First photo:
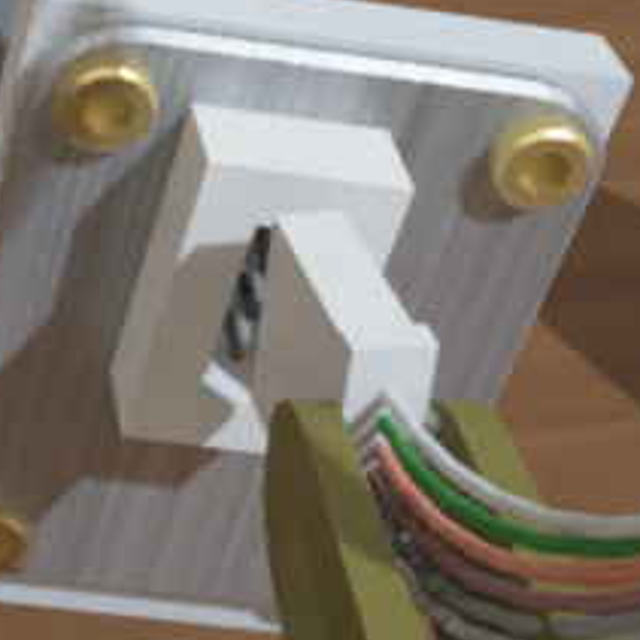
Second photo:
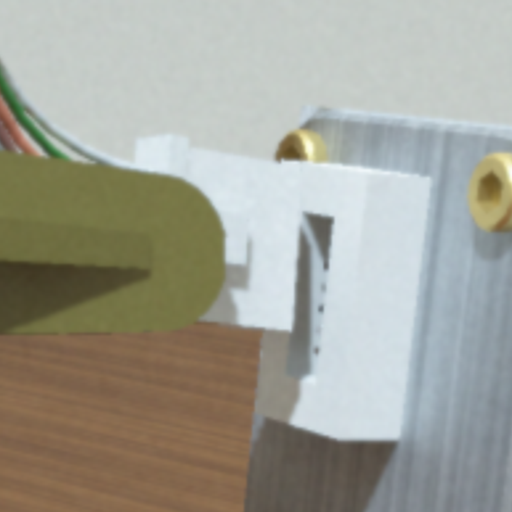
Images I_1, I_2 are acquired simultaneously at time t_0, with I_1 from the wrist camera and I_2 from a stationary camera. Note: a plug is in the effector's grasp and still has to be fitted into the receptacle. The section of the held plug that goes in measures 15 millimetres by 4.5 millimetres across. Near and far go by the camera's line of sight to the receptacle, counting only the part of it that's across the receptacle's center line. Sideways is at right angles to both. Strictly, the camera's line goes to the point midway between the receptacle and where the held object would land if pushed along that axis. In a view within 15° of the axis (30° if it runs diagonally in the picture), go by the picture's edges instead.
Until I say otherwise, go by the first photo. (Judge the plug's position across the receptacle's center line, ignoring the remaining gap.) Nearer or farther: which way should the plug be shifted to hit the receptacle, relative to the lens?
Farther
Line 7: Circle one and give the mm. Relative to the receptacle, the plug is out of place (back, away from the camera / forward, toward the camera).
Forward, toward the camera, 4 mm
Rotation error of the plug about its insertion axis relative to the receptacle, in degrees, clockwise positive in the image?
-9.1
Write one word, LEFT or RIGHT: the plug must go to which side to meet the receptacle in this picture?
LEFT
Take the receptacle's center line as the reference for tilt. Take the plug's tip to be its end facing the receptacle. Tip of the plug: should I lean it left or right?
Right.
